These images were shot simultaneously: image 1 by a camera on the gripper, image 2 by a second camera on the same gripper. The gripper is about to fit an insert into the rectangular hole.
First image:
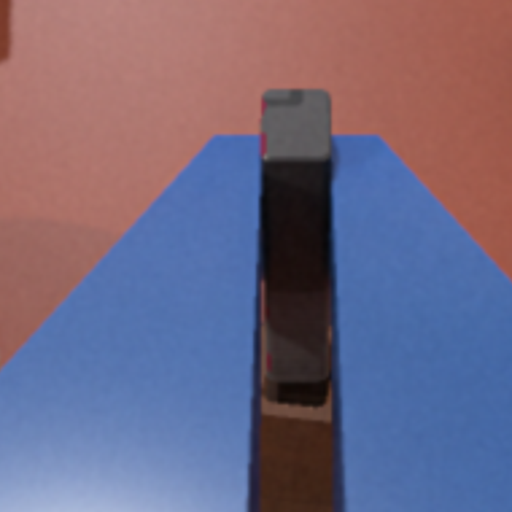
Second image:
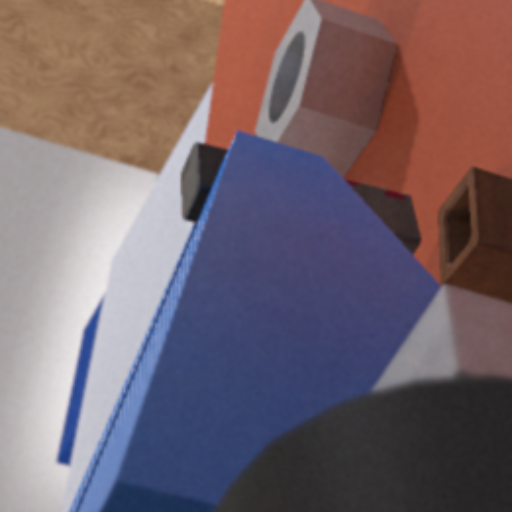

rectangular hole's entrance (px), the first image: (301, 369)
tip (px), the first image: (297, 346)
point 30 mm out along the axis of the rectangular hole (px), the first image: (302, 100)
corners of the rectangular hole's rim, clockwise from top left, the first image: (278, 334), (338, 341), (325, 406), (263, 399)
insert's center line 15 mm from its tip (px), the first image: (296, 222)
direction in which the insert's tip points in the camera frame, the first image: [0.00, 0.69, 0.72]
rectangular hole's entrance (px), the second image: (457, 225)
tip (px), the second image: (407, 232)
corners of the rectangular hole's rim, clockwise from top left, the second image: (466, 184), (470, 238), (447, 266), (444, 212)
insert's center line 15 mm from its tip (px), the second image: (282, 202)
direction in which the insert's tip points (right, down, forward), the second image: [0.93, 0.22, 0.30]
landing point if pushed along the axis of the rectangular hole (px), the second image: (459, 248)
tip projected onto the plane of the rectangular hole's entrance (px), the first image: (297, 399)

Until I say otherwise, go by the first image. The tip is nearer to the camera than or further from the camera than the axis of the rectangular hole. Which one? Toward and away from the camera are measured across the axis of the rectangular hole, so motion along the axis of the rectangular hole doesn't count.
nearer

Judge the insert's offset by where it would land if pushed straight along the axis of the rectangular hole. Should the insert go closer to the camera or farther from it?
Farther

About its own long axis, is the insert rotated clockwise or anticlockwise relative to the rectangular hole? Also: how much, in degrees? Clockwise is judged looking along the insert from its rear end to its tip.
9° anticlockwise

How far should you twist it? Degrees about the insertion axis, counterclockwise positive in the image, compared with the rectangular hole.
-9

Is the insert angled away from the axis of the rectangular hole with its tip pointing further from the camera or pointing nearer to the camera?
further

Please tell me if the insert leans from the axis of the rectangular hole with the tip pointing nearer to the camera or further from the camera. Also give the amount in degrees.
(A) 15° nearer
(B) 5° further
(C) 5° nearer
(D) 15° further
B

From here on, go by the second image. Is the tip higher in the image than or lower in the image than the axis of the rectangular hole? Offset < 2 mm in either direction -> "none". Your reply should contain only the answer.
lower

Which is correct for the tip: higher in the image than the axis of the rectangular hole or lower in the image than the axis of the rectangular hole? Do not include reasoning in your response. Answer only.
lower

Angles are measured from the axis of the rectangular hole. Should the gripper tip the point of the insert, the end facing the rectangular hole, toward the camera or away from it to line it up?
Toward the camera

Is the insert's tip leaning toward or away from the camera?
It's leaning away from the camera.
